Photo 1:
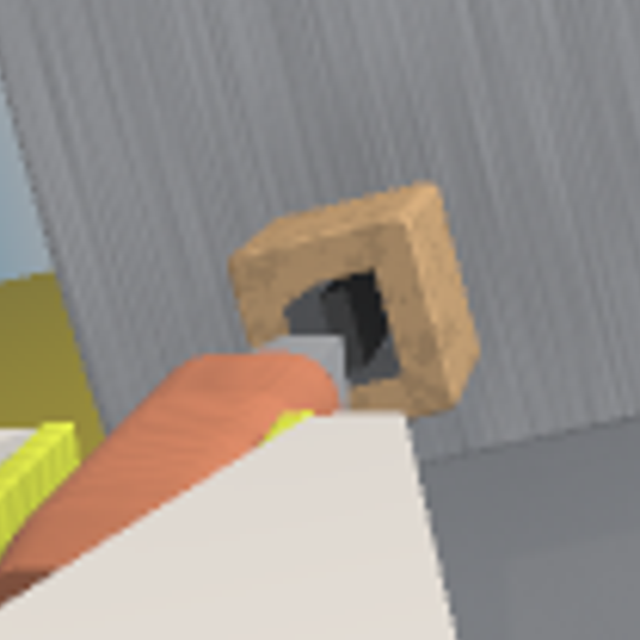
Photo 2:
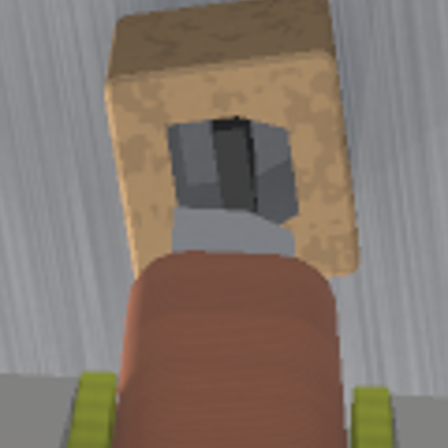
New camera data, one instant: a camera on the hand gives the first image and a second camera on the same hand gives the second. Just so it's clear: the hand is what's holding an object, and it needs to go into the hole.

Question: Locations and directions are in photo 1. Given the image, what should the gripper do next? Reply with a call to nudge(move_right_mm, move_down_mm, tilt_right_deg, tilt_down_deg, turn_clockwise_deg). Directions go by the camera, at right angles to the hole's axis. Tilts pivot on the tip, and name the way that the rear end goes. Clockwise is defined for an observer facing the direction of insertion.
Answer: nudge(-0.1, 0.0, 0, 0, -11)
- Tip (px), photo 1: (297,391)
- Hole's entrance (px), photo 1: (340,333)
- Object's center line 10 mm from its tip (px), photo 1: (263,435)
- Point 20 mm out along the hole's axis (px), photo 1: (283,409)
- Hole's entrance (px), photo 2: (234,179)
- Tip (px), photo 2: (231,270)
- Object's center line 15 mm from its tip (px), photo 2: (229,371)
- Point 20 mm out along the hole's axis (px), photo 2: (232,294)
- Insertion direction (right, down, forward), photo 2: [-0.02, -0.39, 0.92]
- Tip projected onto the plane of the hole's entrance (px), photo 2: (232,179)
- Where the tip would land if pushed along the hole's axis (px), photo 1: (341,333)
